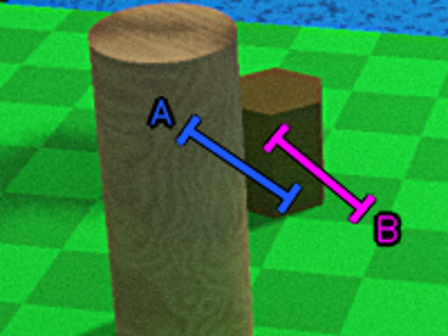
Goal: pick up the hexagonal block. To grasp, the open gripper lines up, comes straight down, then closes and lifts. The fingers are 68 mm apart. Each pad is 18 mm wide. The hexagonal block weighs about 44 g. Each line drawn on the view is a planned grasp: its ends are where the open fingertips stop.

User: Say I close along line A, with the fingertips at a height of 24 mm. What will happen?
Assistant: A finger catches its edge, and pushes it aside.
